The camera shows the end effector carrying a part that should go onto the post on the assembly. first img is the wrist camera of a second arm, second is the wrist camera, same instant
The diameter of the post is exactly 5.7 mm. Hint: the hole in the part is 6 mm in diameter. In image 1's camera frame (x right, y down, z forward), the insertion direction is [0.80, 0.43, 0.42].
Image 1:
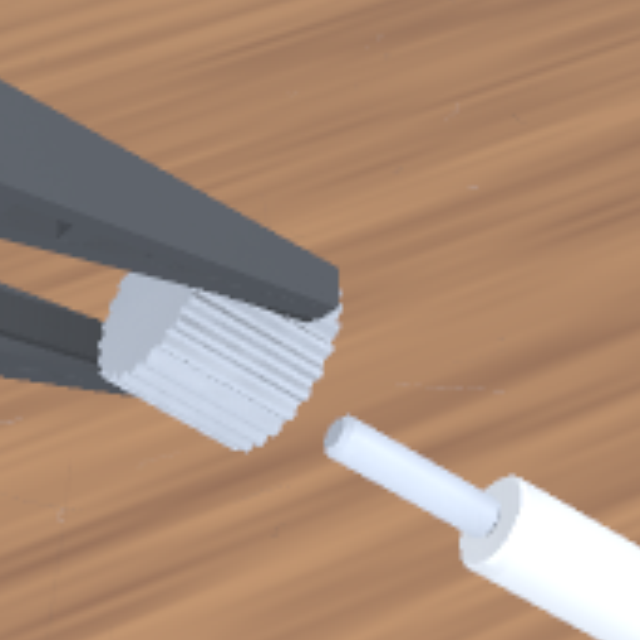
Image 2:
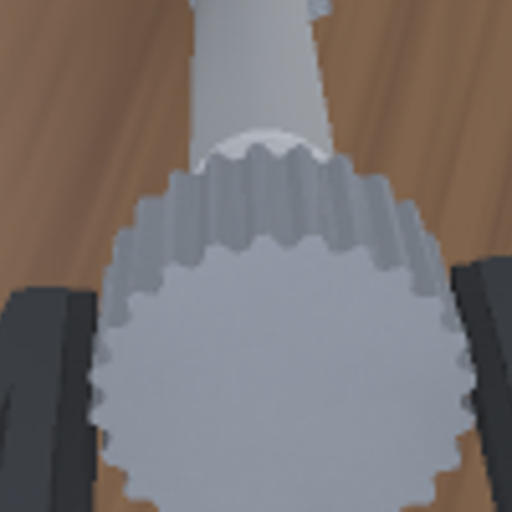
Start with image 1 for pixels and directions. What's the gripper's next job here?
Shift the part 4.3 mm down in the image and 2.6 mm towards the camera. Then push it straight on.
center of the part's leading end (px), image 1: [281, 363]
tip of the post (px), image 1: [334, 433]
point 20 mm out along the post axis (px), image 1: [203, 359]
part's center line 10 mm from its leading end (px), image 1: [215, 325]
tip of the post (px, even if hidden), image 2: [274, 308]
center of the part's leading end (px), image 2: [274, 296]
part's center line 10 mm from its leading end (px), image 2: [279, 348]
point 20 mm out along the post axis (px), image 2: [282, 415]
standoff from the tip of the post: 9.6 mm
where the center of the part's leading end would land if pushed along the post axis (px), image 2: [271, 250]
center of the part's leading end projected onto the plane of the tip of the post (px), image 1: [343, 398]
